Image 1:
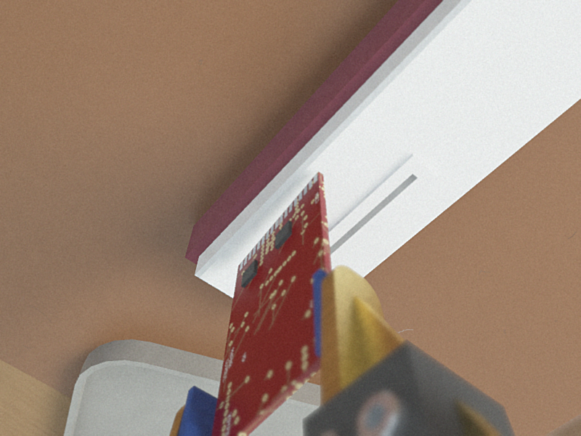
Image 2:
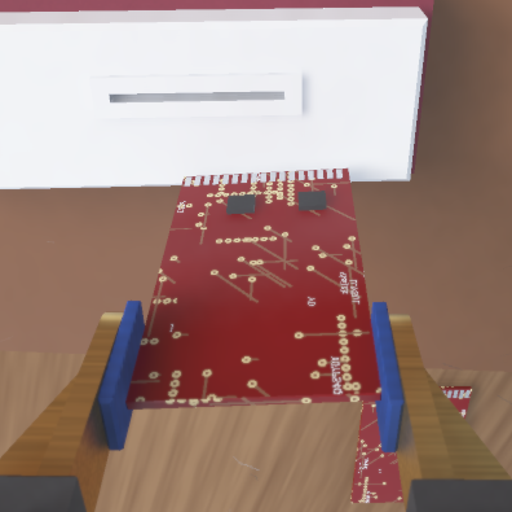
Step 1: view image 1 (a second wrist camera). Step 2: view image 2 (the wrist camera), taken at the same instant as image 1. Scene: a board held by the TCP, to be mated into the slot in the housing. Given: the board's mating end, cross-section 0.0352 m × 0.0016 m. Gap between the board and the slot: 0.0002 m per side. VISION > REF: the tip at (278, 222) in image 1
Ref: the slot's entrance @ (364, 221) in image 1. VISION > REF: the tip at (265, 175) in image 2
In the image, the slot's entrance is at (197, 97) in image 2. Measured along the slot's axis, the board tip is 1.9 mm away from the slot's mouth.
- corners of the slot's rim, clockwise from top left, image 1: (316, 259), (412, 173), (418, 177), (321, 263)
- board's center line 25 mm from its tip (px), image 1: (275, 282)
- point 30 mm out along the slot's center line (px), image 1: (377, 301)
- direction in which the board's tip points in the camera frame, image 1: [0.01, -0.52, 0.85]
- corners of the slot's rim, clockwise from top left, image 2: (108, 94), (285, 91), (285, 99), (110, 103)
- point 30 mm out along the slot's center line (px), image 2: (184, 170)
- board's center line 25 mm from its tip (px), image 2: (261, 247)
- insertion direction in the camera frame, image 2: [-0.04, -0.49, 0.87]
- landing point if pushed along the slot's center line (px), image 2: (265, 170)
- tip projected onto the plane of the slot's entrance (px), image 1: (278, 217)
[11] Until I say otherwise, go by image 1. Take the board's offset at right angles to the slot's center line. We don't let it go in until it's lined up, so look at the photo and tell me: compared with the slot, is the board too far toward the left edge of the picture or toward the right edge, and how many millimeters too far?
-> Toward the left edge, 22.0 mm
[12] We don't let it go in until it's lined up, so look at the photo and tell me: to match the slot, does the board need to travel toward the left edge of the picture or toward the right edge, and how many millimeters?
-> Toward the right edge, 22.0 mm
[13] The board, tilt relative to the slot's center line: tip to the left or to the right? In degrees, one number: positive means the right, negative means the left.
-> -1
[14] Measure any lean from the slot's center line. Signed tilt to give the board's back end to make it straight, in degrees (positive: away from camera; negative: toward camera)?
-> +3°
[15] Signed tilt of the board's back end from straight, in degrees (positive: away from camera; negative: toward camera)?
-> -3°
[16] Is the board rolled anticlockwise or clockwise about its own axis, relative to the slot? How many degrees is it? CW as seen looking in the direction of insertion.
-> anticlockwise, 4°
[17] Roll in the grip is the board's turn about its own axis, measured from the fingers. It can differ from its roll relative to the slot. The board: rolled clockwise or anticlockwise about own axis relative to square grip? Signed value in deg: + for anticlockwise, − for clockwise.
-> 4
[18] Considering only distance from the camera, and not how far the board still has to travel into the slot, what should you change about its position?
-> Move it farther from the camera
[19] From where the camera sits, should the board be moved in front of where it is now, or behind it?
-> behind
